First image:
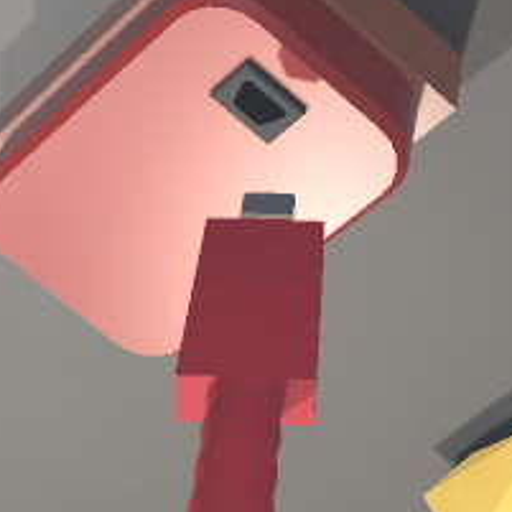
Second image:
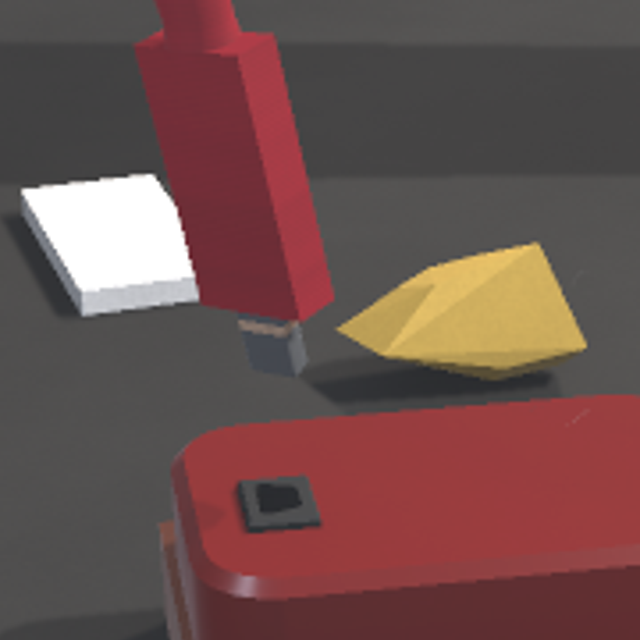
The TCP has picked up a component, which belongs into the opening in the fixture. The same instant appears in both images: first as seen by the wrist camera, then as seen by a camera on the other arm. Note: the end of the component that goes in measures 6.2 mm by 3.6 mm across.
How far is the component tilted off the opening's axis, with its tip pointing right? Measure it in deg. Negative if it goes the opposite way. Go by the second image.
10
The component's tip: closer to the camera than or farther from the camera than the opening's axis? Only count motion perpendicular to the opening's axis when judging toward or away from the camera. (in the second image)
Farther
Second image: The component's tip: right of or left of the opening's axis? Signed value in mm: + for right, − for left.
1
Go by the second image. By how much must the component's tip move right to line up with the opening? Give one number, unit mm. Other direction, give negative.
-1
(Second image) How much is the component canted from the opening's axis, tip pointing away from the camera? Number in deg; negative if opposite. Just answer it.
1
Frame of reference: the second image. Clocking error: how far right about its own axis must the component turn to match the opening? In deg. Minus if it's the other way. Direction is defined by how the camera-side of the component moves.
-42
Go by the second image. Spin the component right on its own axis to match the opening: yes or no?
No
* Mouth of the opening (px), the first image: (256, 105)
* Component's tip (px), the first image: (269, 205)
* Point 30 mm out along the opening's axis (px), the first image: (199, 272)
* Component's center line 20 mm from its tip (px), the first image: (256, 310)
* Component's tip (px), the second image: (283, 366)
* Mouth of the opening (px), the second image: (278, 497)
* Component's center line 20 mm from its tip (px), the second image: (237, 180)
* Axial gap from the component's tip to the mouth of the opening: 11 mm
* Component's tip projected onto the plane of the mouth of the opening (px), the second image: (288, 467)
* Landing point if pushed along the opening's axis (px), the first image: (286, 147)
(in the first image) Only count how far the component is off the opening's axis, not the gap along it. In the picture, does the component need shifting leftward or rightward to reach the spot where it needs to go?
It needs shifting leftward.
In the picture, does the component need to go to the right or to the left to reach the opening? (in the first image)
It needs to go to the left.
